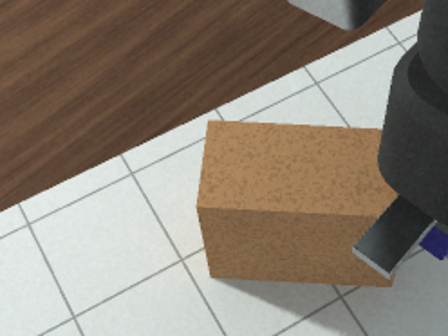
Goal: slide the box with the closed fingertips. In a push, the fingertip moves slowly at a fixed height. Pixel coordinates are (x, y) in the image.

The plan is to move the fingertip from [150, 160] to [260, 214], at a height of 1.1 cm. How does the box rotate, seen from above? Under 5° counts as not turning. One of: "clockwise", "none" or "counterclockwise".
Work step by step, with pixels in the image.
In the image, it goes mostly right.
The center of mass is at [304, 208]. Projected to the push's height, it's at [303, 233].
The push's line passes through the center of mass.
Pushing right, through the center of mass, slides it with almost no turn.
Answer: none
